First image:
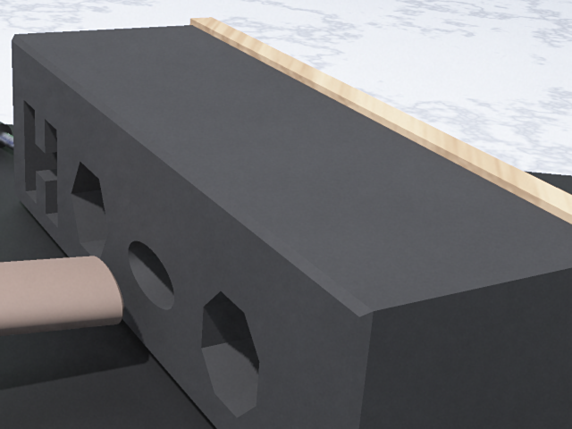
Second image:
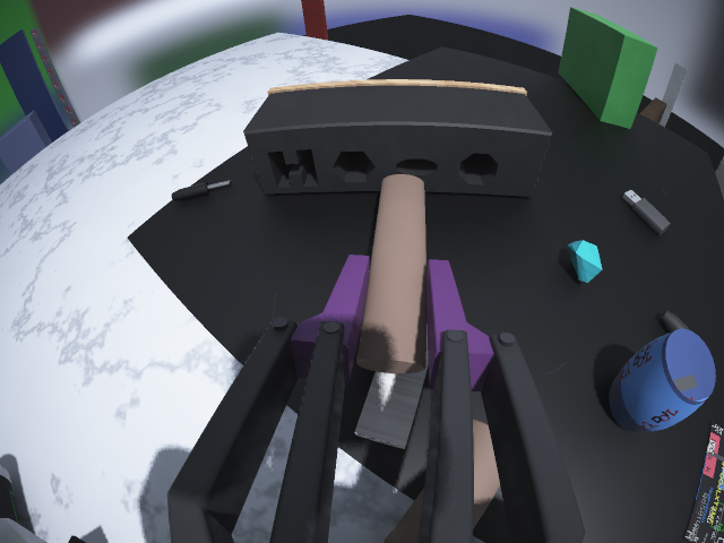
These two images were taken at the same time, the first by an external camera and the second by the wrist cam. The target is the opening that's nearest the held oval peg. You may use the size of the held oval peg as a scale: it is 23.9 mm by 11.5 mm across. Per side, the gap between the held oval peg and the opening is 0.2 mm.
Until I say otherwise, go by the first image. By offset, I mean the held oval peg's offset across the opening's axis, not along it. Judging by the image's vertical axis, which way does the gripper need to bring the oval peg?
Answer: Up
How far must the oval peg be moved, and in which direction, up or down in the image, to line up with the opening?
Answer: 1.4 mm up
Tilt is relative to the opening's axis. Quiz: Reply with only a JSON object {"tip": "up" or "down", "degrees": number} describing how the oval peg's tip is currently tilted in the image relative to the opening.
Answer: {"tip": "down", "degrees": 5.1}
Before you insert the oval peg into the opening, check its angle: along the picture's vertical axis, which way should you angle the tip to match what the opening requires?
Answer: Up
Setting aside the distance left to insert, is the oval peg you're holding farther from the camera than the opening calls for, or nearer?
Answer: Farther
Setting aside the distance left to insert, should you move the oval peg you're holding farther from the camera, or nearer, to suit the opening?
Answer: Nearer
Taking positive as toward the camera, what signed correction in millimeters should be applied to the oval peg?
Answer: +9.7 mm
